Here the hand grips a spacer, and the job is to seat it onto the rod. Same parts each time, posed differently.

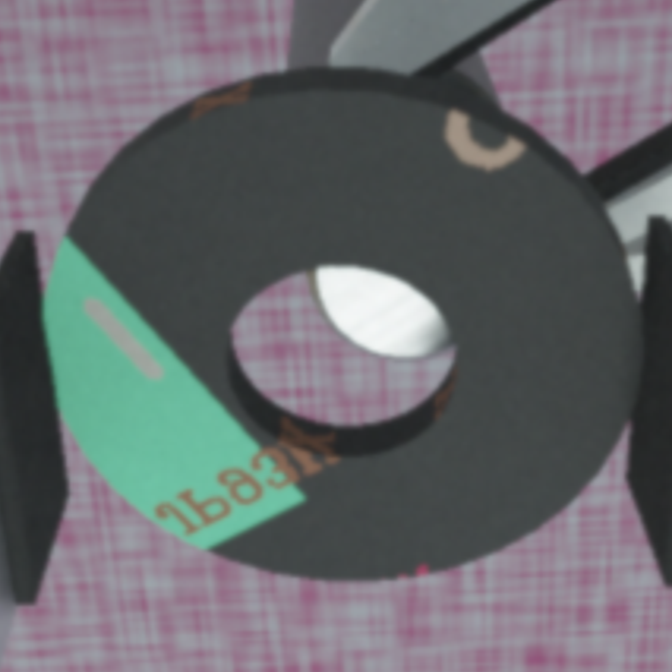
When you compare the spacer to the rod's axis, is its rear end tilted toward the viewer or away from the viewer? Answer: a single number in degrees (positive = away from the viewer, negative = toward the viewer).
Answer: 9
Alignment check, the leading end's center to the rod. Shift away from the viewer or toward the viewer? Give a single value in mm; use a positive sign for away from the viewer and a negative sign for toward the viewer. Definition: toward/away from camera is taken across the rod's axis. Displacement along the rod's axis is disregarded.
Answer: -3.1
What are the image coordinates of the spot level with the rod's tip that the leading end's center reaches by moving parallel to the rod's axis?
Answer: (343, 315)

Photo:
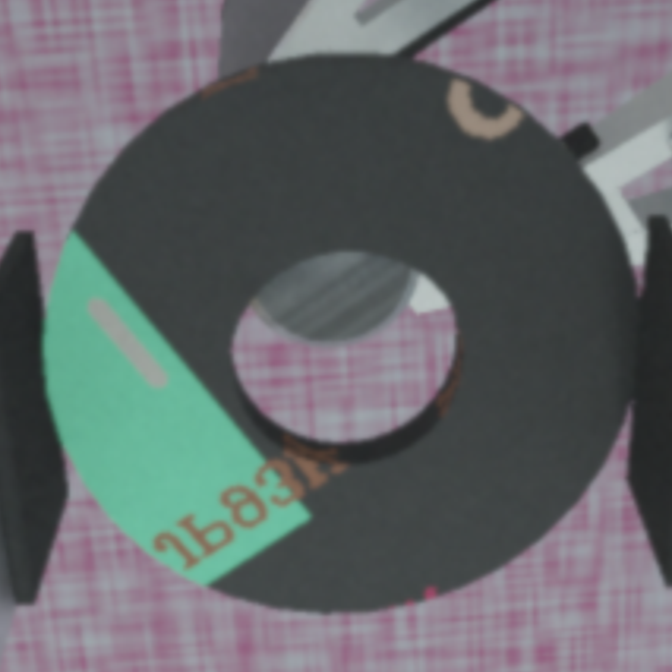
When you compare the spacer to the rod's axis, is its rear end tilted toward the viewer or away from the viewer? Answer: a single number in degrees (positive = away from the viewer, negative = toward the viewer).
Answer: 1
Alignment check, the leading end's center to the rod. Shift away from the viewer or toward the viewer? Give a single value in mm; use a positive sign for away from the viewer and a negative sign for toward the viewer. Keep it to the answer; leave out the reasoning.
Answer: 0.0
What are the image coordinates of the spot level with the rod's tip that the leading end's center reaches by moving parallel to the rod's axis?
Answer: (330, 266)

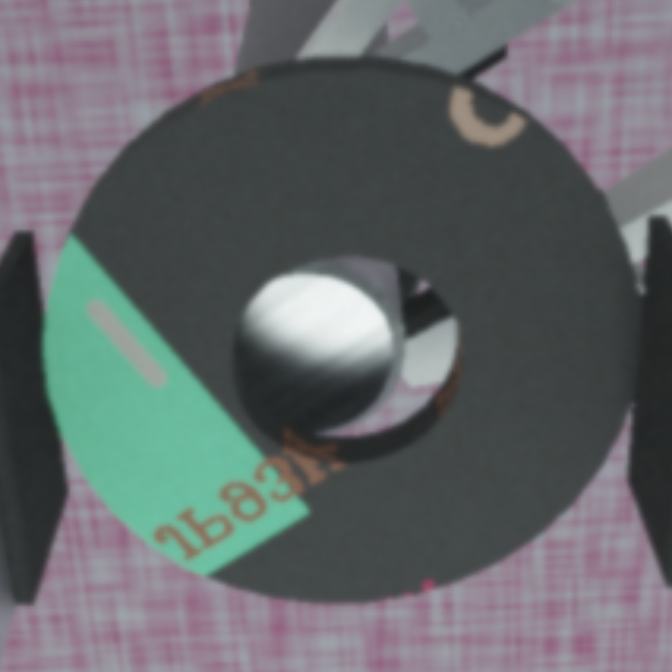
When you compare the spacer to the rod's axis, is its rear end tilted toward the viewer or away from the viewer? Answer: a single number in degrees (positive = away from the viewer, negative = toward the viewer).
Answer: 1
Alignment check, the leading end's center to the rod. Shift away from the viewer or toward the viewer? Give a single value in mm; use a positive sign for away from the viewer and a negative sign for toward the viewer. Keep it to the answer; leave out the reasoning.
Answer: 4.3
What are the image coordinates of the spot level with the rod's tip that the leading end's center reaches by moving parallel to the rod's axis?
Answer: (343, 307)

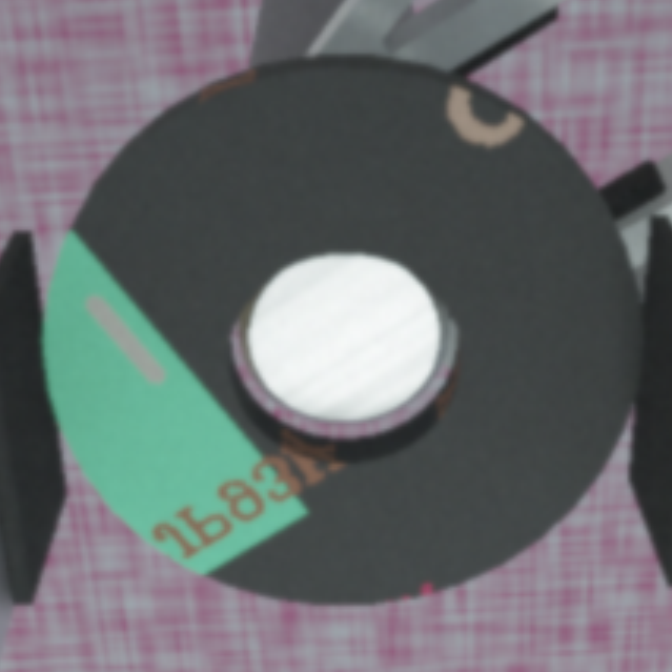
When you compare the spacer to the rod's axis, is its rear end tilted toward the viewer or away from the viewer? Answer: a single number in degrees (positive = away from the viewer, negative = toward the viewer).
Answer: 0
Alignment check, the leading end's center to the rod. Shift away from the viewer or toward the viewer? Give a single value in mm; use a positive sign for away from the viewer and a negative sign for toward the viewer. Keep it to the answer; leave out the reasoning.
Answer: 0.0
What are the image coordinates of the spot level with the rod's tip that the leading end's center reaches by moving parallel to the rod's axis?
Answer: (344, 338)

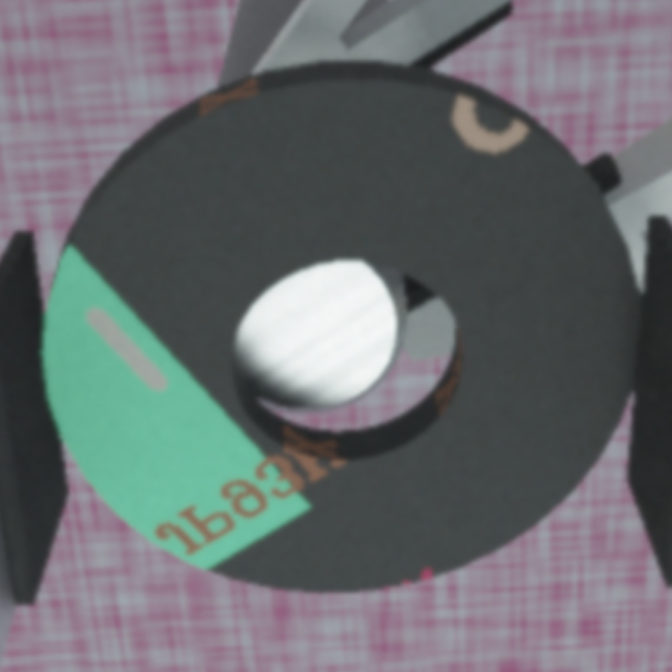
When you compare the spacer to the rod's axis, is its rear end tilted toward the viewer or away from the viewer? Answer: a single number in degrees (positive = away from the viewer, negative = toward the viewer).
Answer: 5
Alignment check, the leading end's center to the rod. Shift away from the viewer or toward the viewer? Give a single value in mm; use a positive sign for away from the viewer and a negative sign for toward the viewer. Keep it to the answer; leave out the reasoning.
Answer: 0.5
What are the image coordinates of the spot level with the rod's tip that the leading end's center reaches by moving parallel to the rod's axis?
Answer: (343, 323)

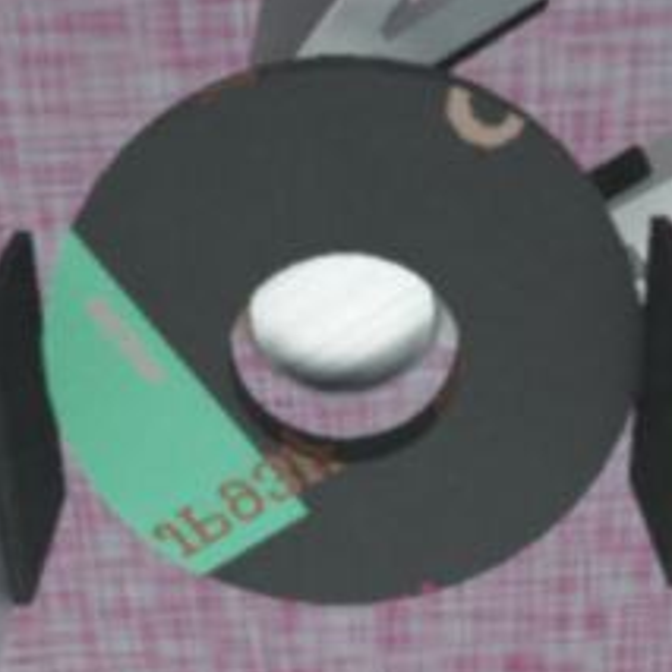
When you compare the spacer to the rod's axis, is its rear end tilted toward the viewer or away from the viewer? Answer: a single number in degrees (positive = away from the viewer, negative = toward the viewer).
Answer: 0
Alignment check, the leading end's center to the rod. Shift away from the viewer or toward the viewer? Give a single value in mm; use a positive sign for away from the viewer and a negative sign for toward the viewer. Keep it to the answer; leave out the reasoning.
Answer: 0.2
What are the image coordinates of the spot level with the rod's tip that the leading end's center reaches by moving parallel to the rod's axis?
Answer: (343, 312)
